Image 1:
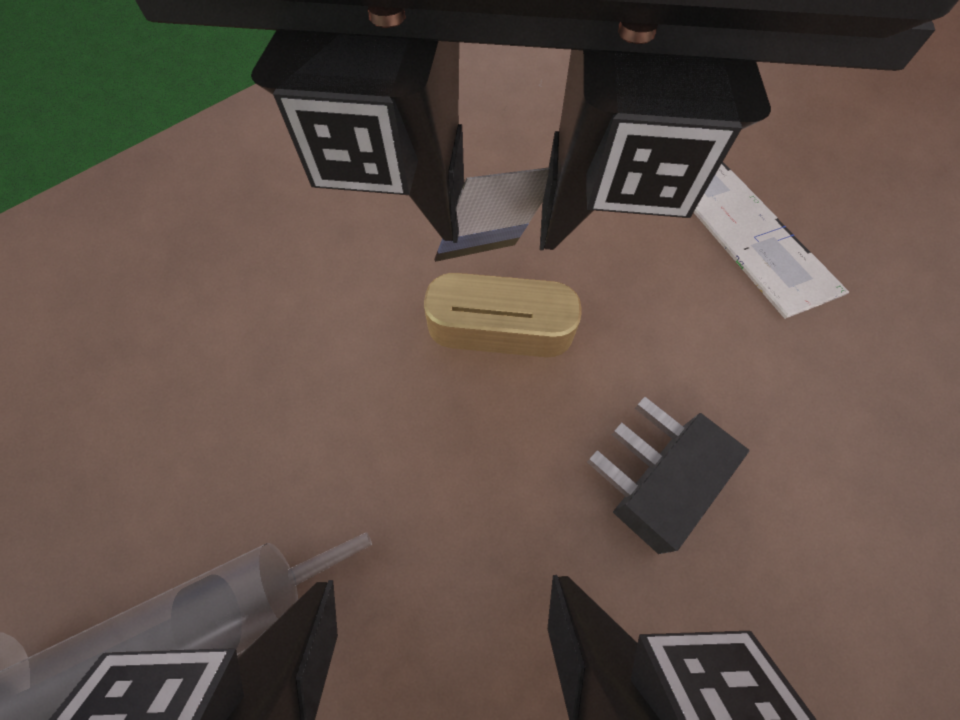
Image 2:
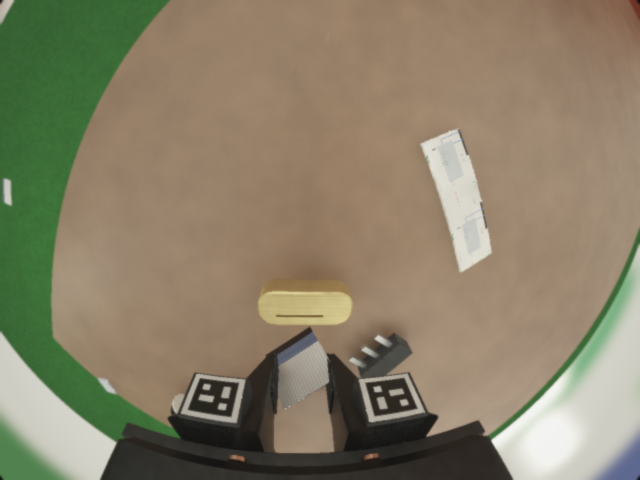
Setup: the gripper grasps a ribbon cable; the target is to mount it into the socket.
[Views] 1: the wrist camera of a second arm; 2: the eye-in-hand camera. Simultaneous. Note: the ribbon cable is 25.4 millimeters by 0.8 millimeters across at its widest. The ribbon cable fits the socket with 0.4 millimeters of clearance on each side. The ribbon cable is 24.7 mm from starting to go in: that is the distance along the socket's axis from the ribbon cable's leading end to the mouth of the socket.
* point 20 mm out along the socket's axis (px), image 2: [299, 339]
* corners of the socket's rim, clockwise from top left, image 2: [275, 315], [323, 315], [323, 317], [275, 317]
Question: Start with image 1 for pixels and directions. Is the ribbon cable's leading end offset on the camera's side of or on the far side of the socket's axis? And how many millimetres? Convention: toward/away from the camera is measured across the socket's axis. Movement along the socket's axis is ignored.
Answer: far side, 3.3 mm
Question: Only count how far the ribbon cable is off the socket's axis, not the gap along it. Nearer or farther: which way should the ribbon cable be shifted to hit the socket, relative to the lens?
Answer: Nearer
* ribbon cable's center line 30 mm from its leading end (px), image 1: [517, 174]
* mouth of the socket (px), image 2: [299, 316]
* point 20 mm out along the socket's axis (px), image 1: [493, 272]
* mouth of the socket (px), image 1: [491, 311]
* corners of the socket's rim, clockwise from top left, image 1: [452, 306], [532, 313], [531, 317], [451, 310]
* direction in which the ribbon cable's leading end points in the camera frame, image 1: [-0.31, 0.35, 0.89]
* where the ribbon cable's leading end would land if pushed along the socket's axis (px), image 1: [476, 303]
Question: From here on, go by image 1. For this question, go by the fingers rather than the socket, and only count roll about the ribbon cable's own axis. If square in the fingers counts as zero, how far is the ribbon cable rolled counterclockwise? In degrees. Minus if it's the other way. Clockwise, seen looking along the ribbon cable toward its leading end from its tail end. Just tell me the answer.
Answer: +31
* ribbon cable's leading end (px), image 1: [476, 251]
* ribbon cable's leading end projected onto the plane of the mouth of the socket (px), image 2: [289, 312]
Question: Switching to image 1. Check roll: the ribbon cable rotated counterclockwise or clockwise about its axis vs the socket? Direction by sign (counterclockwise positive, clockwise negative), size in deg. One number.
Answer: +31
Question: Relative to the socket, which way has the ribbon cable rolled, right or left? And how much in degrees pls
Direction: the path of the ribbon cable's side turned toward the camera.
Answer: right, 31 deg
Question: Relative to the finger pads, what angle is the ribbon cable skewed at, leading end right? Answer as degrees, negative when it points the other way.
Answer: -18
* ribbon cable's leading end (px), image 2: [287, 341]
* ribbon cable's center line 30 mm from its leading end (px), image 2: [310, 392]
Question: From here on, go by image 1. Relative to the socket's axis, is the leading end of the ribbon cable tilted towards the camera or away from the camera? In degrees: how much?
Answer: away, 6 deg
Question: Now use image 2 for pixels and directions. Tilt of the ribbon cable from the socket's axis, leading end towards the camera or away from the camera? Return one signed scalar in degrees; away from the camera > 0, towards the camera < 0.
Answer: -3
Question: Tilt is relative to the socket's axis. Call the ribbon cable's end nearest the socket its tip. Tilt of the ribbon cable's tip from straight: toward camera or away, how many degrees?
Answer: Toward, 3°
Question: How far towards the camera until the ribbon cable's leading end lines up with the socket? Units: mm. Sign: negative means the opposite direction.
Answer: -2.6
